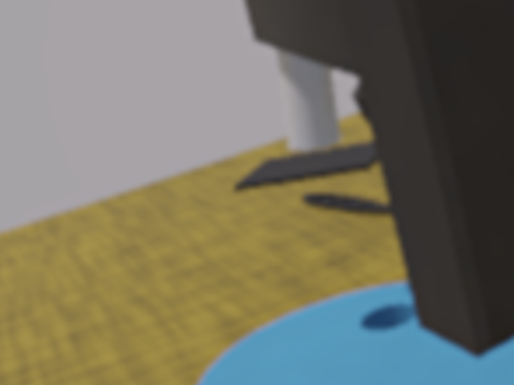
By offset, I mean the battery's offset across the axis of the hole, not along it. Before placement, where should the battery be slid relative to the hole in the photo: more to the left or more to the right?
It should be slid more to the right.
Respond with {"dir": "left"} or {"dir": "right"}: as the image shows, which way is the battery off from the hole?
{"dir": "left"}
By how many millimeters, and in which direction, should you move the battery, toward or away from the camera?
13 mm toward the camera
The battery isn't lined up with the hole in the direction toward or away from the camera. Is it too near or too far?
Too far
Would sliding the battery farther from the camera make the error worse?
Yes
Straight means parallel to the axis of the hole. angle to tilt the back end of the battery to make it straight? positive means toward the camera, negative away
+6°
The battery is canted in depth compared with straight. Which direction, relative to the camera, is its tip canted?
Toward the camera
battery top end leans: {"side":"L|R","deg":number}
{"side":"R","deg":7}
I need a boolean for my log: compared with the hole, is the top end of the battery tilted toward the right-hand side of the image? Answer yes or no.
yes
